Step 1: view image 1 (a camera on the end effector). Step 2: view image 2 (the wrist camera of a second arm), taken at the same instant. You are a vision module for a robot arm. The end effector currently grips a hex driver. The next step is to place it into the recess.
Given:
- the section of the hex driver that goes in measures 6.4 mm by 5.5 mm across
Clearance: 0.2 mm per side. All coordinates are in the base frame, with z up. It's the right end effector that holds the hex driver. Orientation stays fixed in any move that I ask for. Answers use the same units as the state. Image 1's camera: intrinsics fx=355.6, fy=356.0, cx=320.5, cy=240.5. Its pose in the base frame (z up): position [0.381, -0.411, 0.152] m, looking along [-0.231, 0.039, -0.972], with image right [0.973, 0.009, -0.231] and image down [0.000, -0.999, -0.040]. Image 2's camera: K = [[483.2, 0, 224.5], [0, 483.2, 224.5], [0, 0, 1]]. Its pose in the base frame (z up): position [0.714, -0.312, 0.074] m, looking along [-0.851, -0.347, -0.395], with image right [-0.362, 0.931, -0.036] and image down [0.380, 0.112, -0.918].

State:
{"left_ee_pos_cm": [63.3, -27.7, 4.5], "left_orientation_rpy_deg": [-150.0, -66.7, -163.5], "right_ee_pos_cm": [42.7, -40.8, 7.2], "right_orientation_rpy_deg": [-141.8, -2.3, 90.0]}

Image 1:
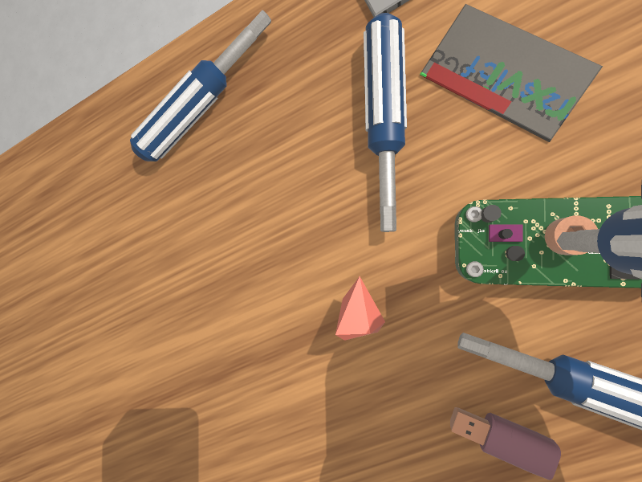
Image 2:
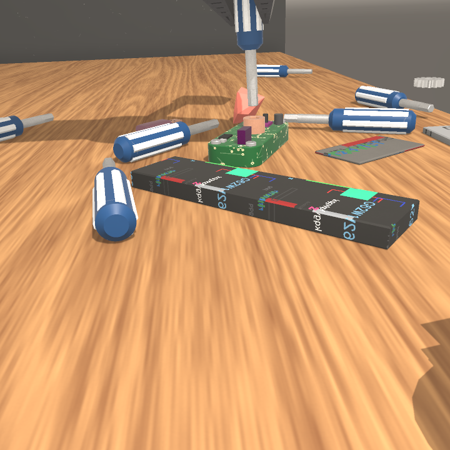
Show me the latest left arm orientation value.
[-150.0, -66.7, -163.5]
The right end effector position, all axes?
[42.7, -40.8, 7.2]
